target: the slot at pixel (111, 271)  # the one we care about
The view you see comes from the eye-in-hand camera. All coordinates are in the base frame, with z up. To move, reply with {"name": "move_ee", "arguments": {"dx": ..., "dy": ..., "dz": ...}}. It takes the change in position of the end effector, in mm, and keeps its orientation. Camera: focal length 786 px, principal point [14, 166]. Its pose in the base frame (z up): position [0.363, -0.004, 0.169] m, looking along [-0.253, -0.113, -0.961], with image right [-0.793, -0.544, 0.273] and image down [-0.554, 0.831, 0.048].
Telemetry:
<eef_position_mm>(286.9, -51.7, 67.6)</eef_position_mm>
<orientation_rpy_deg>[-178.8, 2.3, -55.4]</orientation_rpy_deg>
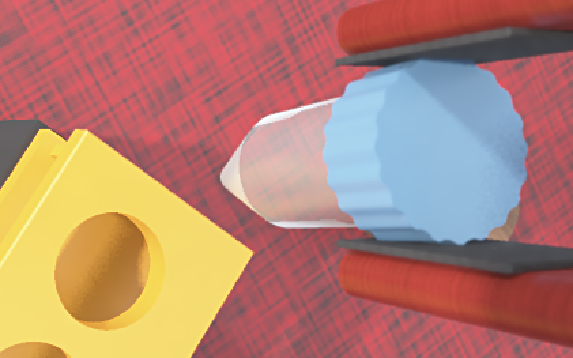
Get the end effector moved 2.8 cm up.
{"name": "move_ee", "arguments": {"dx": 0.0, "dy": 0.0, "dz": 28.0}}
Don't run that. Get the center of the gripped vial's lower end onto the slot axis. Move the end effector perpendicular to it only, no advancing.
{"name": "move_ee", "arguments": {"dx": 8.0, "dy": 29.8, "dz": 0.0}}
